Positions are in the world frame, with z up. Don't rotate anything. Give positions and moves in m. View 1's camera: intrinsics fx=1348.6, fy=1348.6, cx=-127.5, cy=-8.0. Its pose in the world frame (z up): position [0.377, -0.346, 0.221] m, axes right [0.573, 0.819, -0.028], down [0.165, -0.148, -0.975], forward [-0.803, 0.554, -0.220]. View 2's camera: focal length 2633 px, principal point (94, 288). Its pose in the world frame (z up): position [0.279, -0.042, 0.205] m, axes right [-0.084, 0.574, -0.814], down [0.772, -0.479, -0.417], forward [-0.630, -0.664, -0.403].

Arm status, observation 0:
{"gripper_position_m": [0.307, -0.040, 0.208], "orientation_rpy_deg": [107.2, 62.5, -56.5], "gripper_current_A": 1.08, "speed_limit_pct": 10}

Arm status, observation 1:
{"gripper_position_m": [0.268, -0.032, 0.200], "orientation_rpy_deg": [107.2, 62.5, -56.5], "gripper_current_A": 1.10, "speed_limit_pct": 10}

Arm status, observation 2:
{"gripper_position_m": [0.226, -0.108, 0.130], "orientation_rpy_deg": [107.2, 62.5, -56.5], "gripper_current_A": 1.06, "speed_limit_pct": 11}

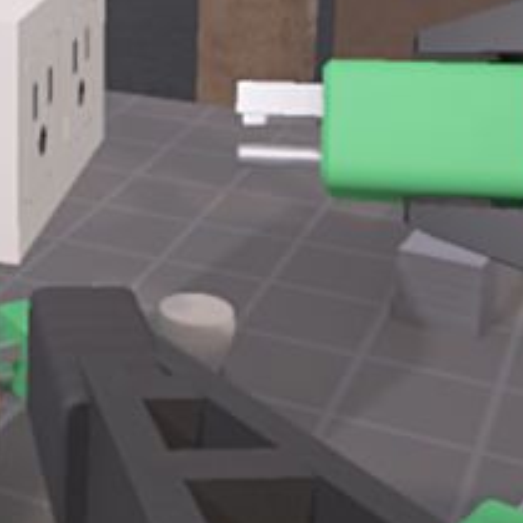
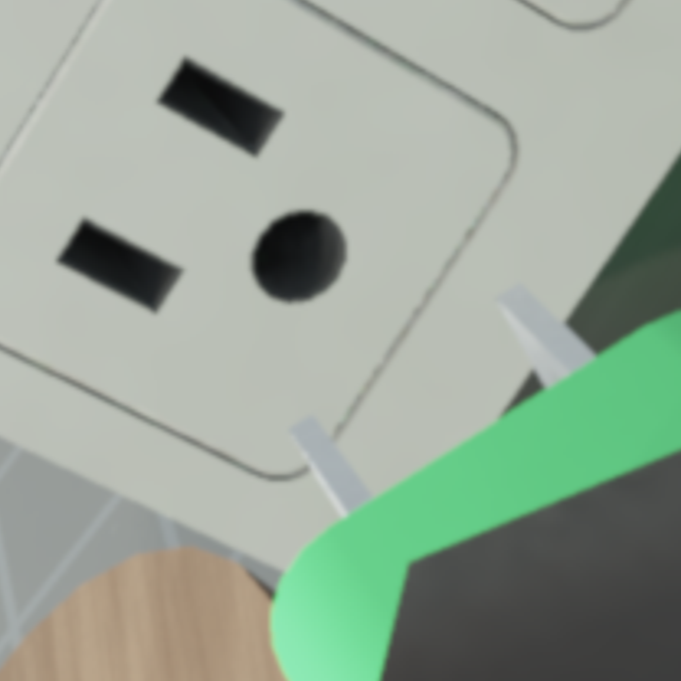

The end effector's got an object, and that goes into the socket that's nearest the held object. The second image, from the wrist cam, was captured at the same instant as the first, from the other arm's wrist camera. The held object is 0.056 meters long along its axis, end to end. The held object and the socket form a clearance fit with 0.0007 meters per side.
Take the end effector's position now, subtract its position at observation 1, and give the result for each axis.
[-0.042, -0.076, -0.070]
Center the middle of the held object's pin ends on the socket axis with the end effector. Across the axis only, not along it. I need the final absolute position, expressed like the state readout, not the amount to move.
[0.227, -0.109, 0.129]
